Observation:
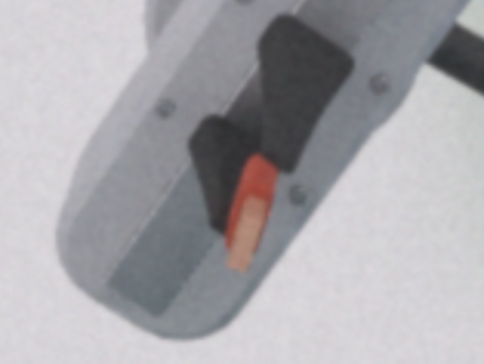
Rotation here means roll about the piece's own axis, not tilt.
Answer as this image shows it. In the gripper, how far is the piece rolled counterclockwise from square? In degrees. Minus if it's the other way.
+16
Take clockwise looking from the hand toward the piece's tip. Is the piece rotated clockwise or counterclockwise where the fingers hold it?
Clockwise
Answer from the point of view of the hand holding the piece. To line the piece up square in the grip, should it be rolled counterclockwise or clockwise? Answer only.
Counterclockwise
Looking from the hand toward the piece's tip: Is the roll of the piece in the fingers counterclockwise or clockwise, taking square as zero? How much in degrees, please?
Clockwise, 16 degrees
